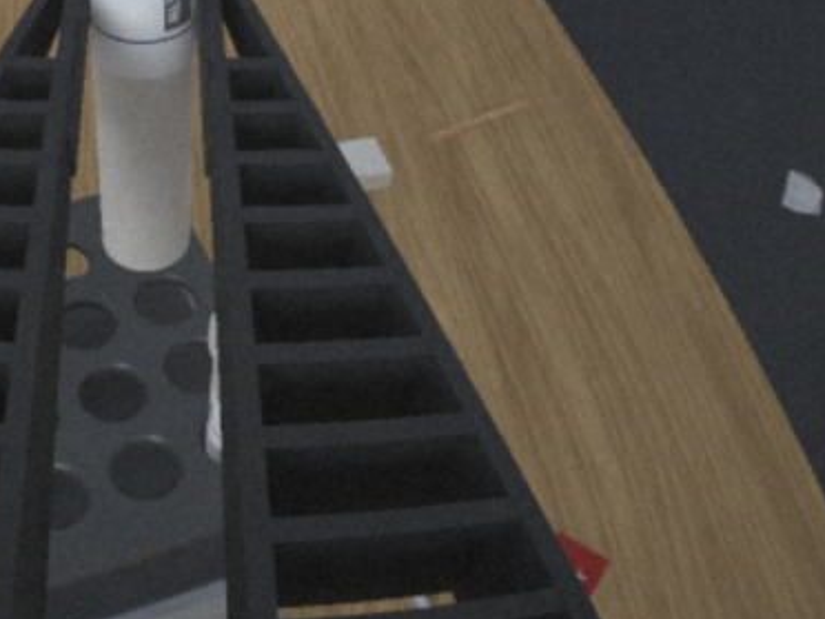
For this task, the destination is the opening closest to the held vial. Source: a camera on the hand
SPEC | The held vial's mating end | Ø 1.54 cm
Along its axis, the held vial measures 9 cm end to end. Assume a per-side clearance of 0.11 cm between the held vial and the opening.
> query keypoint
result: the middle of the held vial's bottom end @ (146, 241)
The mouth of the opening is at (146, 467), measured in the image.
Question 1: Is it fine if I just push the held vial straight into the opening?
Yes. It's lined up and straight, so push it straight in.
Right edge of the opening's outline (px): (181, 466)
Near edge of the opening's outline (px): (146, 497)
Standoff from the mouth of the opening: 89.9 mm
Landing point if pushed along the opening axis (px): (149, 465)
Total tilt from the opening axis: 0°
